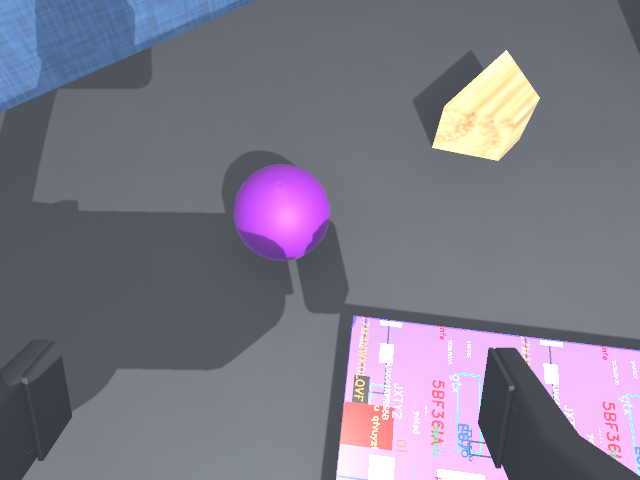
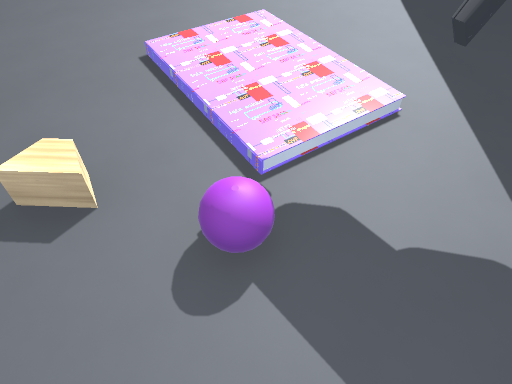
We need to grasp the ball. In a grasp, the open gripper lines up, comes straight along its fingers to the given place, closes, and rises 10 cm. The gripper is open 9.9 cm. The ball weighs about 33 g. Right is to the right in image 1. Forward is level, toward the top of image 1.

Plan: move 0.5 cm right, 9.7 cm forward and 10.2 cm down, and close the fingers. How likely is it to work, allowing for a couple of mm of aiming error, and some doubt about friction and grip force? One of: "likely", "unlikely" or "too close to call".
too close to call

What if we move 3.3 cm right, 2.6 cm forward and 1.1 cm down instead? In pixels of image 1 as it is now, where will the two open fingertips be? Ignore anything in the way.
[220, 296] and [575, 302]

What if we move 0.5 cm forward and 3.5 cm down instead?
[116, 392] and [448, 398]

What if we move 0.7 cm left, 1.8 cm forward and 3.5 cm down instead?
[99, 351] and [420, 356]
